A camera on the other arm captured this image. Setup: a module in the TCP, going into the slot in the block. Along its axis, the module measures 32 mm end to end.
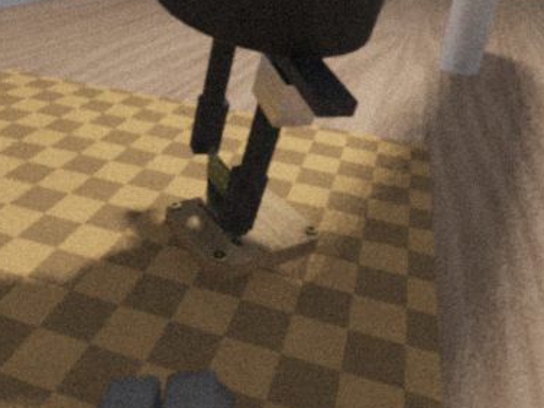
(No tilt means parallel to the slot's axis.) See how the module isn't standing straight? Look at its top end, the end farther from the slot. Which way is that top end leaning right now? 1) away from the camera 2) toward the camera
1
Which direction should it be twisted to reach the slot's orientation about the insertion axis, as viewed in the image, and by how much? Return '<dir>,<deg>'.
counterclockwise,11.1
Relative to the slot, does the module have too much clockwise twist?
Yes.
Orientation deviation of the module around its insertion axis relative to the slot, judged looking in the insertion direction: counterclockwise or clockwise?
clockwise
